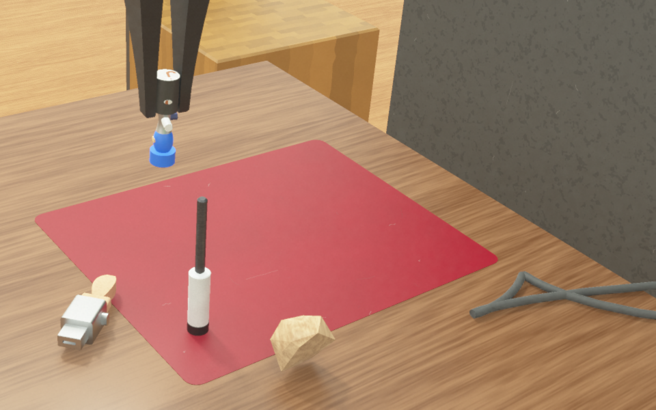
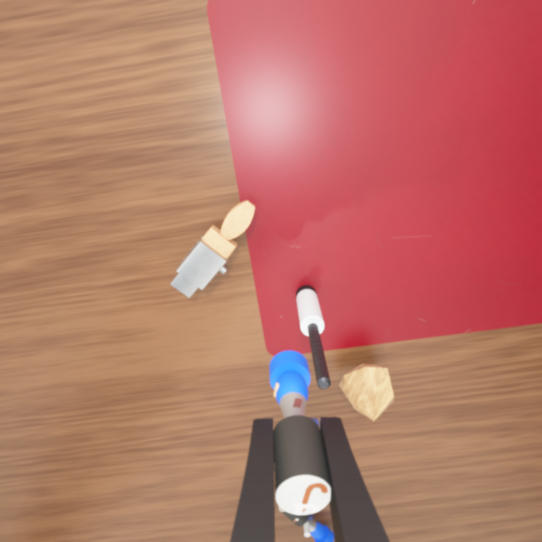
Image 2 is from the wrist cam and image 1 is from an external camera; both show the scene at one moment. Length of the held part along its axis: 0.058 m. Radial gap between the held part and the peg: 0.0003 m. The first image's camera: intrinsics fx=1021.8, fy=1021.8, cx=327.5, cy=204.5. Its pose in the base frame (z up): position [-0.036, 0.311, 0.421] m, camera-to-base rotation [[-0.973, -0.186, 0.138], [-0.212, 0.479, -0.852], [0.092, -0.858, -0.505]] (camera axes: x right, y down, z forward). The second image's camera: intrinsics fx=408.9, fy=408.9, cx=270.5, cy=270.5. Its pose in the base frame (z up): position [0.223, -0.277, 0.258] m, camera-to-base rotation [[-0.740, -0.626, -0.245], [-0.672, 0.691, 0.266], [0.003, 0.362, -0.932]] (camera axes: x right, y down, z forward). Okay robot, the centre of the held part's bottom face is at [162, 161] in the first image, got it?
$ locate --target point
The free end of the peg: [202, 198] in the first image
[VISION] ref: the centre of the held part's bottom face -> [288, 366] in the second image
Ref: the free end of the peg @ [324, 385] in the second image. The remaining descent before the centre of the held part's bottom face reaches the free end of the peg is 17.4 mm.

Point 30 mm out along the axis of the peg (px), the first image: [203, 154]
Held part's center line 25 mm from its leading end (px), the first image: [164, 125]
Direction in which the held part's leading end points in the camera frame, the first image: [-0.13, 0.85, 0.51]
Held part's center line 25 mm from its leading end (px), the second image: [293, 410]
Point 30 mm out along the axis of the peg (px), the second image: [333, 432]
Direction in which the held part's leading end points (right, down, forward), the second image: [-0.03, -0.39, 0.92]
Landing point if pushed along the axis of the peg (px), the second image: [286, 343]
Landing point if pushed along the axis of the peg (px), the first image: [161, 186]
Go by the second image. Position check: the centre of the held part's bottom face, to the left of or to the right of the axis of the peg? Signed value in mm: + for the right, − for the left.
-13.9
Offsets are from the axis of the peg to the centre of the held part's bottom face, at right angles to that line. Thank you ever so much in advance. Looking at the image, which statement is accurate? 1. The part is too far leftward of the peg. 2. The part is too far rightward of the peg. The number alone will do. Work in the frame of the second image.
1
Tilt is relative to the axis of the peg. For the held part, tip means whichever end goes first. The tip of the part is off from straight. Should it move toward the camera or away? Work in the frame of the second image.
away
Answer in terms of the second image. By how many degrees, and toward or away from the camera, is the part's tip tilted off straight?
2 degrees, toward the camera.
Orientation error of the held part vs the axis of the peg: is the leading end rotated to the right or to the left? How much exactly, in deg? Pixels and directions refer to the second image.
Left, 1 degree
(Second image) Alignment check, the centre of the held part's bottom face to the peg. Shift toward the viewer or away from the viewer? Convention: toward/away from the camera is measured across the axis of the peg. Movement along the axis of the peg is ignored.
Away
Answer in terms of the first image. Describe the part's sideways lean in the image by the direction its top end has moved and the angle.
Right, 2°
